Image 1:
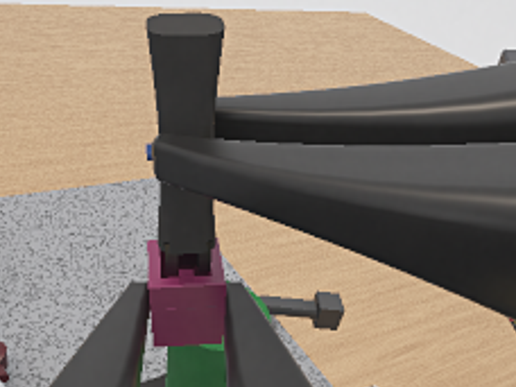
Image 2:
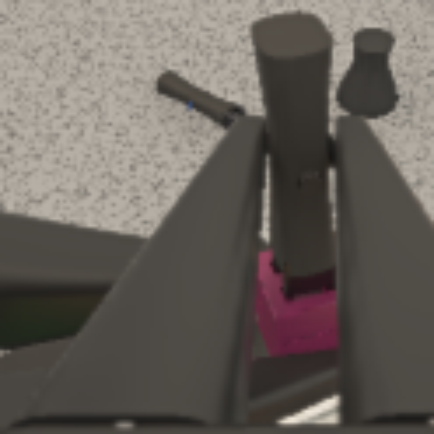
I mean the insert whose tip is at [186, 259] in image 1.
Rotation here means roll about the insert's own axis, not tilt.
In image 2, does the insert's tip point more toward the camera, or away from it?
away
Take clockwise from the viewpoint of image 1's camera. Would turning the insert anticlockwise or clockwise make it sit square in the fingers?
clockwise
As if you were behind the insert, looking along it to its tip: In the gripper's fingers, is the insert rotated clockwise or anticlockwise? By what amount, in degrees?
anticlockwise, 19°
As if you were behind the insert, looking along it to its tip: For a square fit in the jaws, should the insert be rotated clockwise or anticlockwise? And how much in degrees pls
clockwise, 19°
